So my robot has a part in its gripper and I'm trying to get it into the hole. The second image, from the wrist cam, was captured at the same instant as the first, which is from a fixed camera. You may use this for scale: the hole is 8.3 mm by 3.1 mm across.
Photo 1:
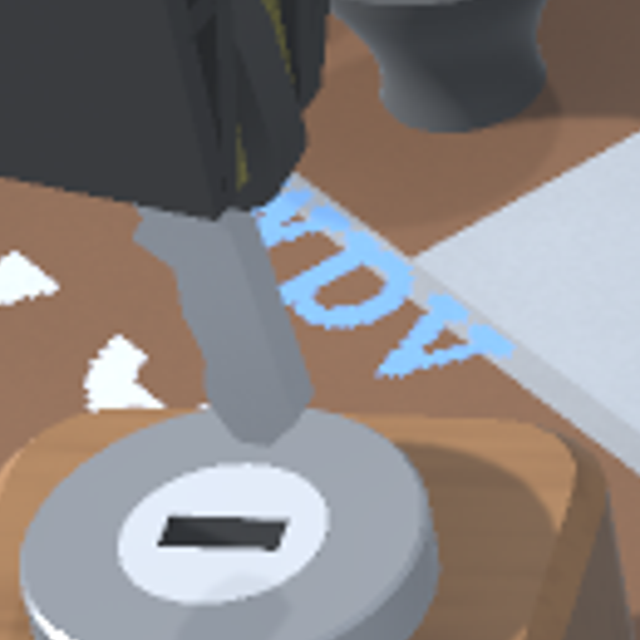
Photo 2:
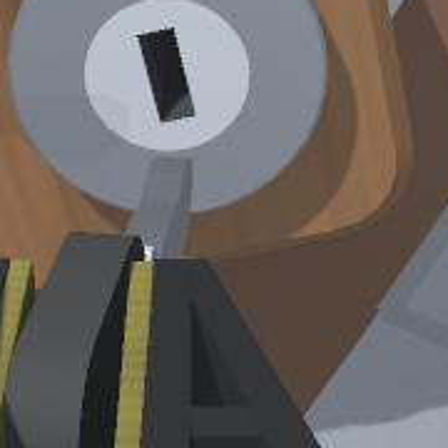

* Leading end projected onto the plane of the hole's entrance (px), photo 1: (285, 536)
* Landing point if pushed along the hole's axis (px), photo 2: (177, 121)
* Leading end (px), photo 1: (261, 428)
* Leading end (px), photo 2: (175, 171)
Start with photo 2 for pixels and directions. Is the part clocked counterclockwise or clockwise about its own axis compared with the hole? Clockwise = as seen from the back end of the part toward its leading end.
Clockwise
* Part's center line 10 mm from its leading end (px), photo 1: (225, 324)
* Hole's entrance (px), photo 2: (166, 76)
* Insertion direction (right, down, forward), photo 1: [0.04, 0.78, 0.63]
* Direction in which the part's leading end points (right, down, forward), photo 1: [0.09, 0.70, 0.71]
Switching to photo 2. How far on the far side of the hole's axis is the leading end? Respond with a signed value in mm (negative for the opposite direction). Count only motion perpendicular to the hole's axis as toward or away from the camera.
4
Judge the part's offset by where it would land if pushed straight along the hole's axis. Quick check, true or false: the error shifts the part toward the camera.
False
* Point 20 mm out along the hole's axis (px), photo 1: (170, 302)
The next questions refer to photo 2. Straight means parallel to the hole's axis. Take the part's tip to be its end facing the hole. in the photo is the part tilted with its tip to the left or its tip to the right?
right
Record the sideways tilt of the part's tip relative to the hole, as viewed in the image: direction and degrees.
Right, 7.4°
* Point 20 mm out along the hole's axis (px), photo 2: (159, 185)
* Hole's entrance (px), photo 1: (223, 533)
